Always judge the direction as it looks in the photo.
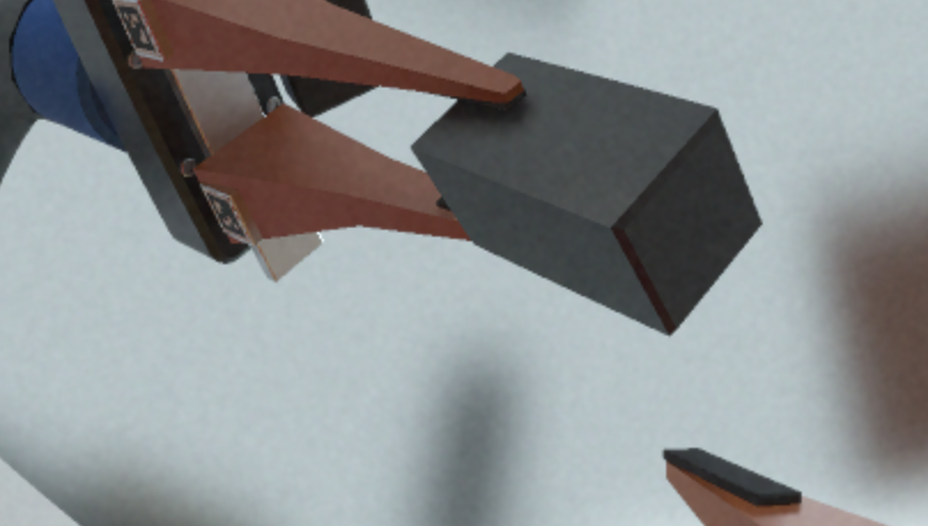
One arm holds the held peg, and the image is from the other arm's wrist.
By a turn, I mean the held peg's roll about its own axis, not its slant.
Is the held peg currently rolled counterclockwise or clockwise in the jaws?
Counterclockwise

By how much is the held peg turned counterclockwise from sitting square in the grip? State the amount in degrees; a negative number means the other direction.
11
